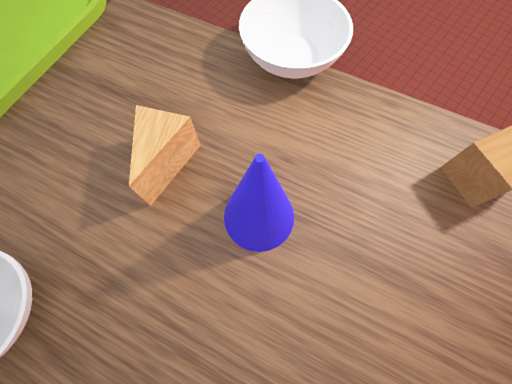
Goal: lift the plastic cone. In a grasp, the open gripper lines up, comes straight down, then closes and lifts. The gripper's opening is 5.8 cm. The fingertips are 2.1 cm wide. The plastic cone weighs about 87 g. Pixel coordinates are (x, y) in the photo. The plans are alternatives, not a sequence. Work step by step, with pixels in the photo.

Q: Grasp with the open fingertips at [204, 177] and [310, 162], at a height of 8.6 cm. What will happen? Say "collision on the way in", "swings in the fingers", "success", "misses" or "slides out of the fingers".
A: Way in: clear.
The fingers overlap it by 1.5 cm from their tips.
Width at the pads: 1.2 cm
Once gripped, the pads press on it about 15° from head-on.
Weight: about 87 g
Center of mass: [259, 205], 0.0 cm horizontally from the middle of where it's gripped
The pads can hold that.
Answer: success

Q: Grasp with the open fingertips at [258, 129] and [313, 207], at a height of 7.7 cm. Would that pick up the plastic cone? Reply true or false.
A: Way in: clear.
The fingers overlap it by 1.1 cm from their tips.
They meet a corner or a slope.
That's too steep for friction to hold.
Answer: false

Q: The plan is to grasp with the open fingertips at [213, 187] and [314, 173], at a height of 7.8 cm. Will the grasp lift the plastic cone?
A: Way in: clear.
The fingers overlap it by 2.4 cm from their tips.
Width at the pads: 1.6 cm
Once gripped, the pads press on it about 15° from head-on.
Weight: about 87 g
Center of mass: [259, 205], 0.0 cm horizontally from the middle of where it's gripped
The pads can hold that.
Answer: Yes
